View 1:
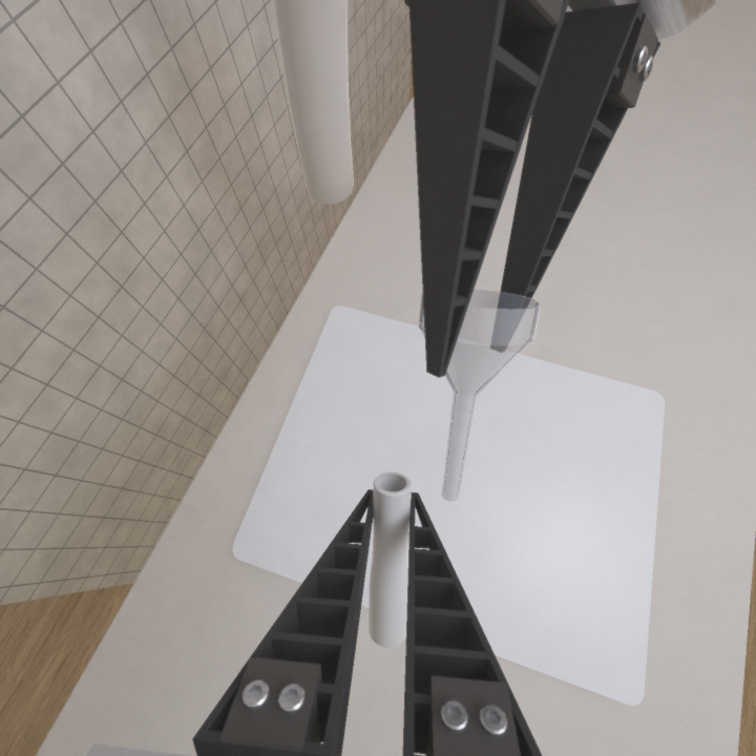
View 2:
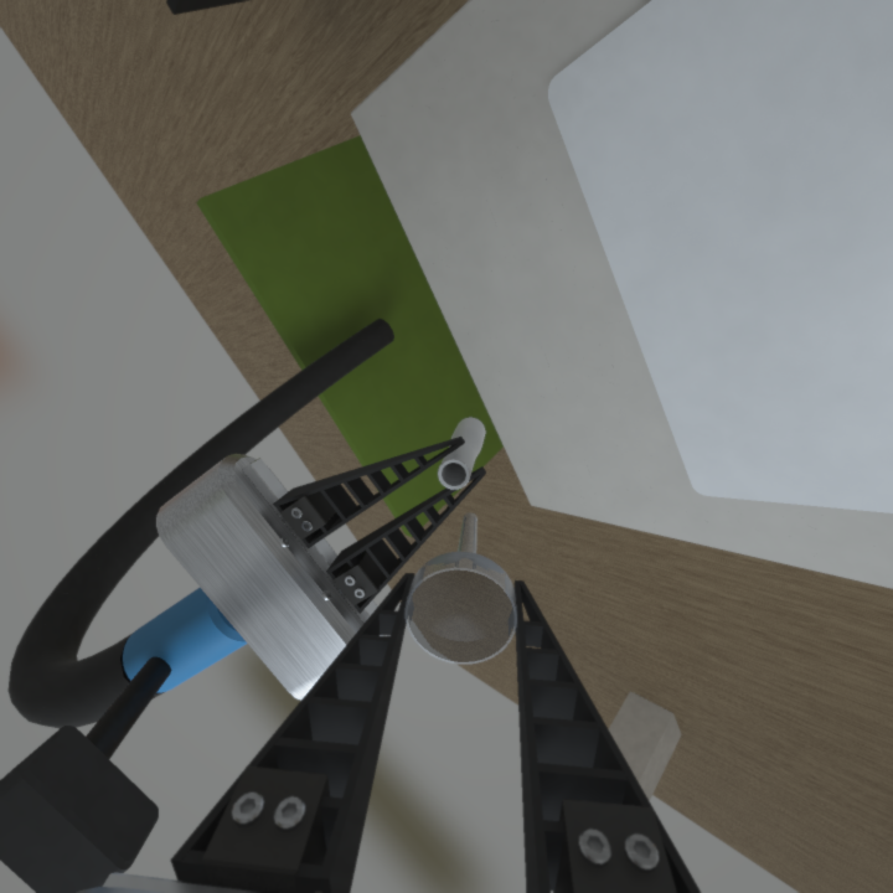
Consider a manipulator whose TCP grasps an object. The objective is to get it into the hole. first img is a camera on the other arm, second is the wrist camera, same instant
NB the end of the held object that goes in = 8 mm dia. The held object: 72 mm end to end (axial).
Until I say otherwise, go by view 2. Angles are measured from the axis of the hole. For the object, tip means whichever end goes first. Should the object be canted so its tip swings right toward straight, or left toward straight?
Right
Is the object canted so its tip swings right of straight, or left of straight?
Left
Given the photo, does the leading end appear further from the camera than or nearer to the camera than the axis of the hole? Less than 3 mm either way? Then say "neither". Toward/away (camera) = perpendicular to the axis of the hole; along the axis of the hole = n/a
further
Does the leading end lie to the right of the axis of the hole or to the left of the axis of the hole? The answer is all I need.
right
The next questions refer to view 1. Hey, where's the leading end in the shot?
(450,495)
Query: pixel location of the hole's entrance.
(392,482)
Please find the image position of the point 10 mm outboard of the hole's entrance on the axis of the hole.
(393,460)
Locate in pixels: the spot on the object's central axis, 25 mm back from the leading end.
(459,435)
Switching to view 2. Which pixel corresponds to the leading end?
(470,519)
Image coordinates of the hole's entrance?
(453,474)
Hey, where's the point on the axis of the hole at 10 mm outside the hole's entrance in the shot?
(450,481)
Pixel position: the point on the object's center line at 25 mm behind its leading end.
(467,545)
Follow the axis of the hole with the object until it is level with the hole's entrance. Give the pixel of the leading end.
(470,518)
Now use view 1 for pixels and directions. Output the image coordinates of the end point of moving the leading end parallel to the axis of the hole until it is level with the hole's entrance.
(450,496)
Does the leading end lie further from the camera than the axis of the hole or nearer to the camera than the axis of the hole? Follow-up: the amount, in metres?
nearer, 0.005 m
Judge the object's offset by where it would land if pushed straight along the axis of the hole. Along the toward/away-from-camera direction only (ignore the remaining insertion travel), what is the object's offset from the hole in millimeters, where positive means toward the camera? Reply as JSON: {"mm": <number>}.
{"mm": 5}
